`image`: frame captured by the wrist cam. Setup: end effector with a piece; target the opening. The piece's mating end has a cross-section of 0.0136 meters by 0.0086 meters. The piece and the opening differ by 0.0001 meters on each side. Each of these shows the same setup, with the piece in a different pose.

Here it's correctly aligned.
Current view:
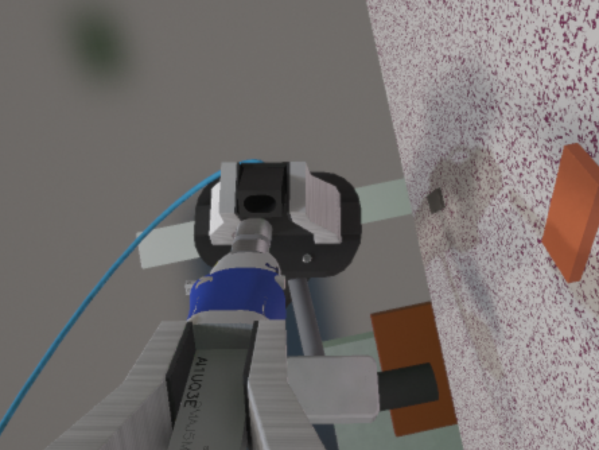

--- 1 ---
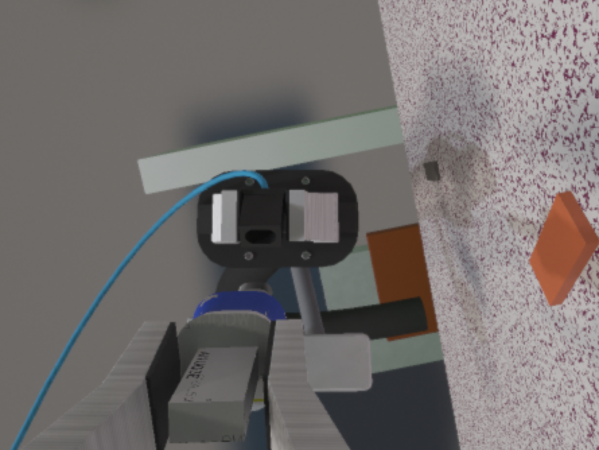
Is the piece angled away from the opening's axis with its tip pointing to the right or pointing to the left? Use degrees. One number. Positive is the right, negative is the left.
4
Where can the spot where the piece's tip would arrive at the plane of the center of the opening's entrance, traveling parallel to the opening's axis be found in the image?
(261, 246)
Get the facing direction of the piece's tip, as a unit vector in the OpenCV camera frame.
[-0.02, -0.02, 1.00]
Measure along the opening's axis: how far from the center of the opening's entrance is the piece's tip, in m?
0.0241 m

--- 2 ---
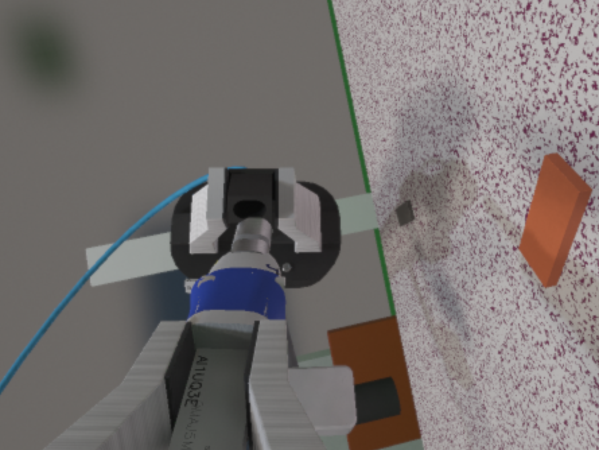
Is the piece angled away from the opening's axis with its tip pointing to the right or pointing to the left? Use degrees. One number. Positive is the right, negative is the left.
4
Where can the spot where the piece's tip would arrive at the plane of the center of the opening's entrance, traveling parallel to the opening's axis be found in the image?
(257, 207)
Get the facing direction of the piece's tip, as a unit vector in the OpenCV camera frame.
[-0.01, -0.43, 0.90]
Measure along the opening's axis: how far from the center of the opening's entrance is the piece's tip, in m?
0.0135 m

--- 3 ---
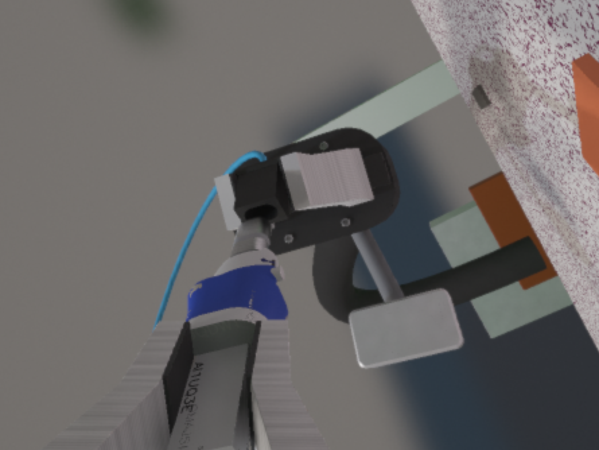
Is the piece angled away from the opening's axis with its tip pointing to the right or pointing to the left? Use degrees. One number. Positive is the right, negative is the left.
3
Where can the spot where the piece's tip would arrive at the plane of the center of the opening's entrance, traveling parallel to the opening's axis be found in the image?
(256, 214)
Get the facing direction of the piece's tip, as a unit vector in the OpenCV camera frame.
[-0.01, -0.43, 0.90]
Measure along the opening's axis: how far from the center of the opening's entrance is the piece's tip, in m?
0.0054 m

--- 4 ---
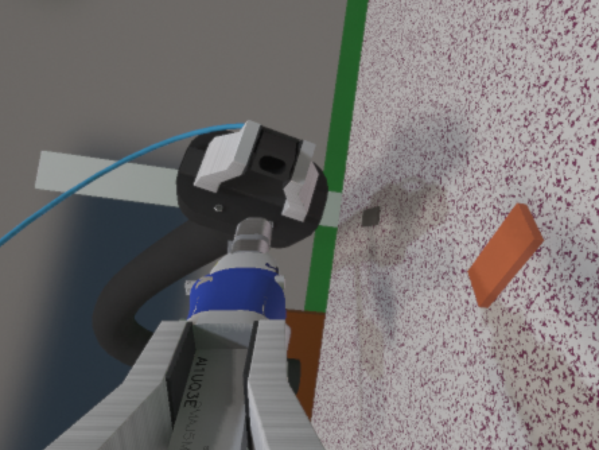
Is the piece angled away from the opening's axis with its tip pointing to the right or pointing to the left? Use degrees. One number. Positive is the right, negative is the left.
0
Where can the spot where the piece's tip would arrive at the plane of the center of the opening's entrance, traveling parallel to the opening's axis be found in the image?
(268, 163)
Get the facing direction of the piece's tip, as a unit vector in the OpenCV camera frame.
[-0.01, -0.43, 0.90]
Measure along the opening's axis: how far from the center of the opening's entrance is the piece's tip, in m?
0.0533 m

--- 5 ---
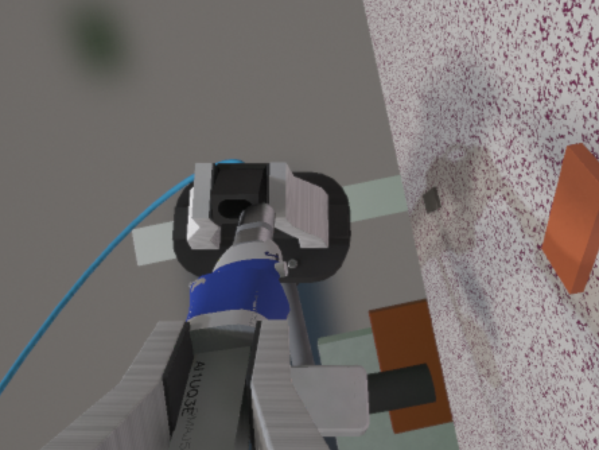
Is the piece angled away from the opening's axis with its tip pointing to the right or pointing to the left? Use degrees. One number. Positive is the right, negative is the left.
0
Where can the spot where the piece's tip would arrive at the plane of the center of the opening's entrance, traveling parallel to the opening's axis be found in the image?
(259, 209)
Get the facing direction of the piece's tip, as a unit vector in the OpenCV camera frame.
[0.02, -0.52, 0.86]
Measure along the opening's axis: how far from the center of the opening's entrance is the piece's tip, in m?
0.0005 m

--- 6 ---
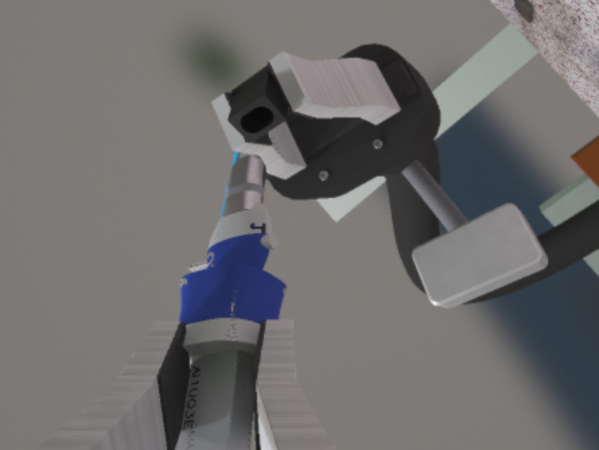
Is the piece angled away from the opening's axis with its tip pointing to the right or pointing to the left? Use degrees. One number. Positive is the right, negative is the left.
-4
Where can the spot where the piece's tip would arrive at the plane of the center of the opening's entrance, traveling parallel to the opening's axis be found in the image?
(254, 134)
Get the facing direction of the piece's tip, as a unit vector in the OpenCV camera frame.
[0.01, -0.80, 0.60]
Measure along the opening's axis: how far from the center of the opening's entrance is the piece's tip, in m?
0.0176 m

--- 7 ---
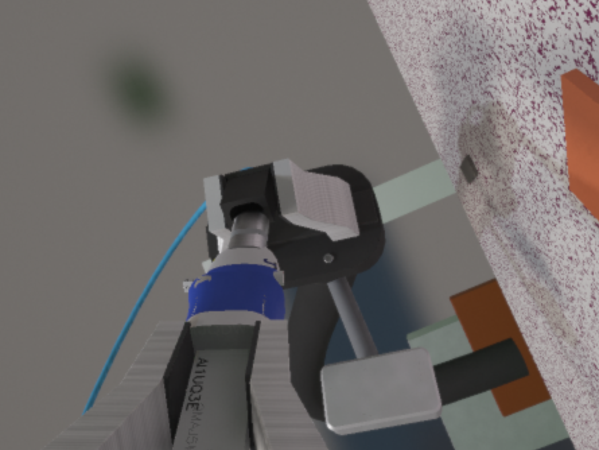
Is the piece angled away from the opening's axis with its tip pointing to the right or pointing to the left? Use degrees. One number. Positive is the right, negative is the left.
-2
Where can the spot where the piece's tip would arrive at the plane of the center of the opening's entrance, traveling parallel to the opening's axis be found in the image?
(253, 215)
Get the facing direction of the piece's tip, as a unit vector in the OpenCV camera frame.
[-0.03, -0.47, 0.88]
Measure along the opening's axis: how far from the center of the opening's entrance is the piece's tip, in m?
0.0019 m
